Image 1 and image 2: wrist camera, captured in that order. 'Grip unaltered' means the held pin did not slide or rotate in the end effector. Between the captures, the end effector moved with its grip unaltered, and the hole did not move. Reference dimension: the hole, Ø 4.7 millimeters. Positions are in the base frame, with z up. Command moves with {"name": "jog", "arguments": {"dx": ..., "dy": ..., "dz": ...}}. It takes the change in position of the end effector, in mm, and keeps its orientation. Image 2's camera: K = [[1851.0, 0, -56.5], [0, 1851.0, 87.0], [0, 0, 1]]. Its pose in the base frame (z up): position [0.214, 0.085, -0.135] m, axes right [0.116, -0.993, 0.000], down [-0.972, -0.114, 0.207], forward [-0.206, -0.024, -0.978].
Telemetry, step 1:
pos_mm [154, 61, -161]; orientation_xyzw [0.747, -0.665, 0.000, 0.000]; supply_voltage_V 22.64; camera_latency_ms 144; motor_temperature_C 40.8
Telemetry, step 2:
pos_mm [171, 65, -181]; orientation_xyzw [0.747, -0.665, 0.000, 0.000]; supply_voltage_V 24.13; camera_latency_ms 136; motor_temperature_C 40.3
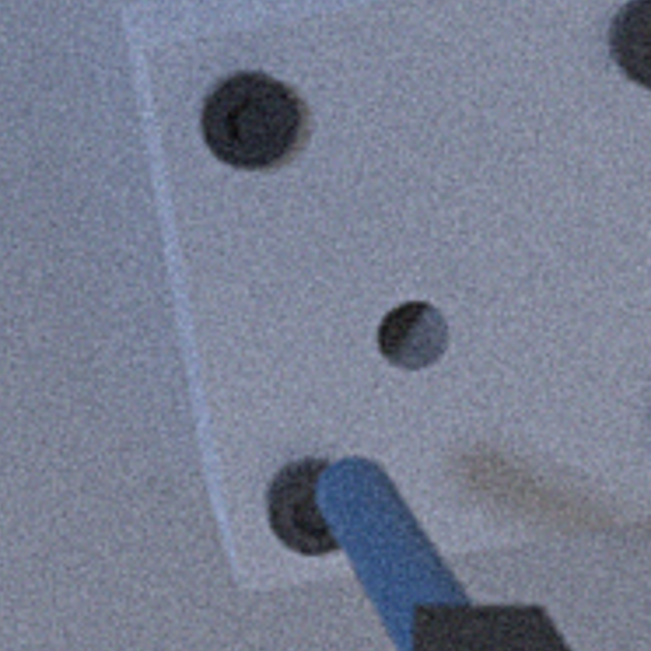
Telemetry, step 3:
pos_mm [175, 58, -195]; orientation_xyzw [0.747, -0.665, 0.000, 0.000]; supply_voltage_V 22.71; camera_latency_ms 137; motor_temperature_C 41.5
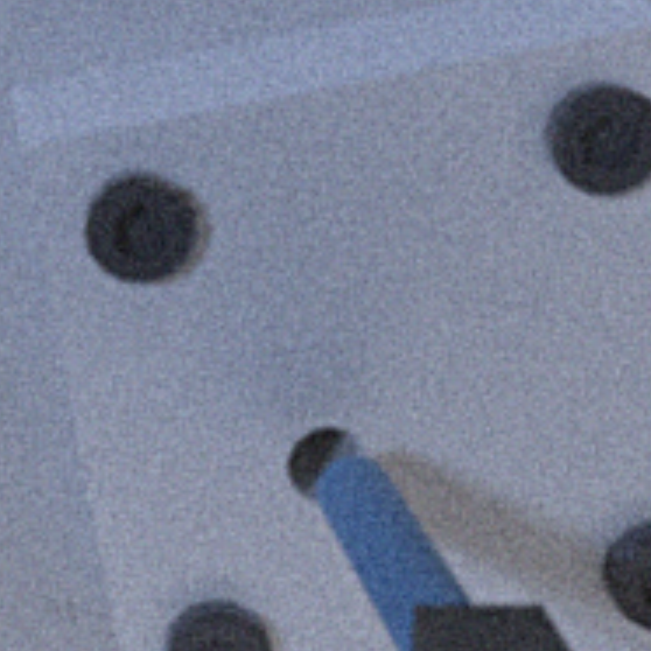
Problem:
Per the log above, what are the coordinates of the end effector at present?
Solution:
[175, 58, -195]
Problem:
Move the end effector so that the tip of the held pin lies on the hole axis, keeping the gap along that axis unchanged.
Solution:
{"name": "jog", "arguments": {"dx": -1, "dy": 0, "dz": 0}}
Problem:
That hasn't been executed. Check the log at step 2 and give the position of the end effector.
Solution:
[171, 65, -181]
